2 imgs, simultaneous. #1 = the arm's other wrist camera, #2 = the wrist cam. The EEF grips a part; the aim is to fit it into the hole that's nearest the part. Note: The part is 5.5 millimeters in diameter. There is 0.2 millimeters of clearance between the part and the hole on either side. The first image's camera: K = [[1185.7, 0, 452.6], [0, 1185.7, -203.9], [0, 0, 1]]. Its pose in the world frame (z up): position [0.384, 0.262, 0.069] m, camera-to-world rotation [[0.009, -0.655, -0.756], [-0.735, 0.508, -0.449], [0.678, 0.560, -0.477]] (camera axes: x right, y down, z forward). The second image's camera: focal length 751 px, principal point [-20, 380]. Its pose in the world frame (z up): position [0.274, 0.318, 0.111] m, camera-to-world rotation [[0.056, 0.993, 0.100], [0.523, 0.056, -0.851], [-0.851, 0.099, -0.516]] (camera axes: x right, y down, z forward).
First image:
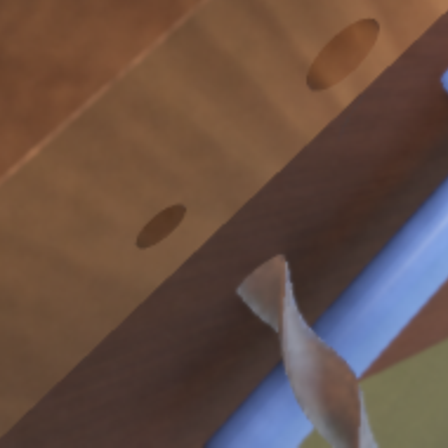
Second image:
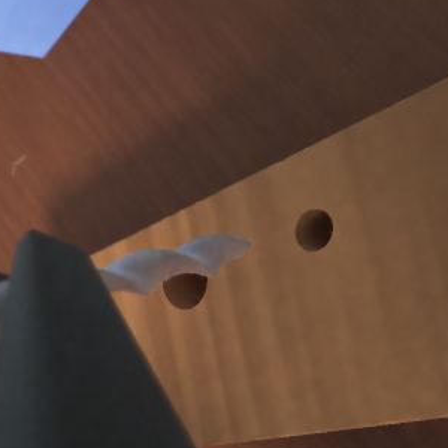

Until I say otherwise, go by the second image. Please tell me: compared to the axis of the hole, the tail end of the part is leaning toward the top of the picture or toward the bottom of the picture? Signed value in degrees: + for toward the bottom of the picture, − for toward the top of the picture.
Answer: 7.3
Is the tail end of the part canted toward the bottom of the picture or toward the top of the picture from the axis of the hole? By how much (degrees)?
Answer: down, 7.3°
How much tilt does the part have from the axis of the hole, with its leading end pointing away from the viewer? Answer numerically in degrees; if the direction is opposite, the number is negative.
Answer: 9.3
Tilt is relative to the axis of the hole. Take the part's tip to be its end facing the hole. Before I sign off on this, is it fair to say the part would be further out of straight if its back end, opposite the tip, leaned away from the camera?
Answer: No
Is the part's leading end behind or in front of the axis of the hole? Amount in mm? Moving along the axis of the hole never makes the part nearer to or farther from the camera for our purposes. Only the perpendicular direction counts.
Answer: behind, 4.0 mm
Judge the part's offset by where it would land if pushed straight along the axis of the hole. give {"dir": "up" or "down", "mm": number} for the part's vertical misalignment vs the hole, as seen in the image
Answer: {"dir": "down", "mm": 2.6}
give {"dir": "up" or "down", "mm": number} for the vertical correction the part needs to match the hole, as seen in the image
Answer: {"dir": "up", "mm": 2.6}
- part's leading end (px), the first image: [260, 273]
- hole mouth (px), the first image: [161, 226]
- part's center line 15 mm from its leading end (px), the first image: [338, 408]
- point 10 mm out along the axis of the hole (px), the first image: [219, 302]
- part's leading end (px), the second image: [233, 250]
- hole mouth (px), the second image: [313, 230]
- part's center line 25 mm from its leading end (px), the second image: [116, 280]
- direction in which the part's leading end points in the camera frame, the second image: [0.75, -0.25, 0.62]
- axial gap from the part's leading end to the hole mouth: 11.3 mm
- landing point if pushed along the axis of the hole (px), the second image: [286, 249]
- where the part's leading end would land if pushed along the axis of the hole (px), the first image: [193, 189]
